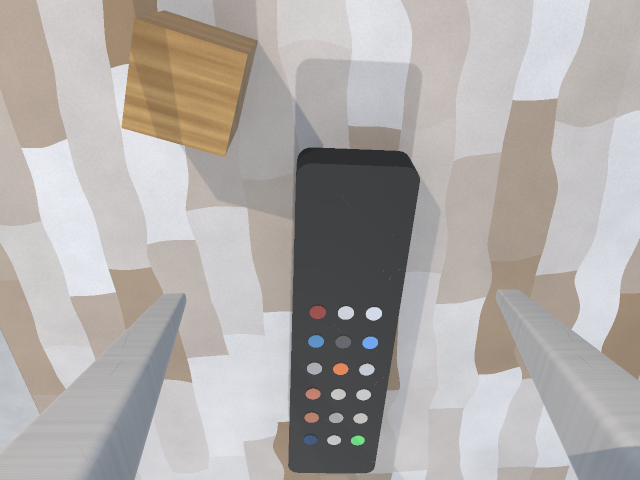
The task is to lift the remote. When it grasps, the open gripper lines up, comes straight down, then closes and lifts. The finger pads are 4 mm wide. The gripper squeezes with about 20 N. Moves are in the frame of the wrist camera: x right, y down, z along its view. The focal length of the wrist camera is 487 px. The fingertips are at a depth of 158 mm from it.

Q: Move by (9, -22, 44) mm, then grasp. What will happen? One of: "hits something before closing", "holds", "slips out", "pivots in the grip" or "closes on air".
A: holds

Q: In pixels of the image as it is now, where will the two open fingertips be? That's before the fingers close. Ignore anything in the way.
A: (237, 230) and (480, 228)

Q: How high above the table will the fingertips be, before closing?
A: 6 mm

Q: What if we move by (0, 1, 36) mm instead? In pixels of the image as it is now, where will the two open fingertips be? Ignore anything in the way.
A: (210, 288) and (463, 286)

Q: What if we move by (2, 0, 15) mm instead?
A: (202, 292) and (485, 289)
